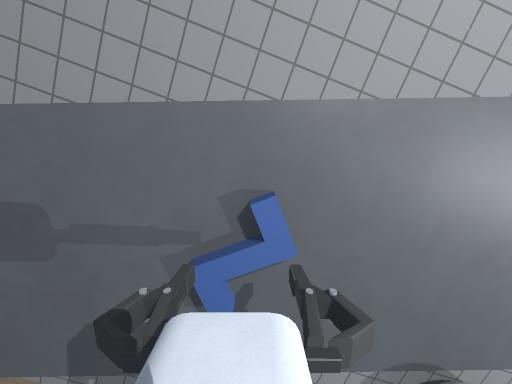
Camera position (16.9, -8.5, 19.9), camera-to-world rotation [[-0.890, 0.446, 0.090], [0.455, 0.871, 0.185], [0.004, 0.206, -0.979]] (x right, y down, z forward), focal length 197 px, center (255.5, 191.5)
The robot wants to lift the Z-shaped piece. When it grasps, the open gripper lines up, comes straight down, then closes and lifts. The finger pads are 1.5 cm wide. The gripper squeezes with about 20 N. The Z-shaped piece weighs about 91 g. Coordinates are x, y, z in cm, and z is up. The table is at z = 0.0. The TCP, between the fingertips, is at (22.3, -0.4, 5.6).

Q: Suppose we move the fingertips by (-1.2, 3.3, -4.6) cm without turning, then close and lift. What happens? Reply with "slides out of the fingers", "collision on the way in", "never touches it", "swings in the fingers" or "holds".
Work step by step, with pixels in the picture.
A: Open fingertips: (233, 266) and (305, 266)
Their height above the table: 1.0 cm
Way in: a finger hits the Z-shaped piece at (232, 277).
Answer: collision on the way in

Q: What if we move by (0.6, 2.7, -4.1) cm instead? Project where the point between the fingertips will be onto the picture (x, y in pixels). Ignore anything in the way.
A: (251, 271)

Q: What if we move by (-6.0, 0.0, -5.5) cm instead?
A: (296, 217)

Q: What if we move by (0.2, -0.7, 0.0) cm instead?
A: (235, 266)

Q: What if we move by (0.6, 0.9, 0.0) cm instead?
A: (241, 284)

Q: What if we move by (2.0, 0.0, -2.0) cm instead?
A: (224, 268)

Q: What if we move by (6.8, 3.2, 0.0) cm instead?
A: (189, 333)

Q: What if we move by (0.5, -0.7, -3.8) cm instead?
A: (236, 245)
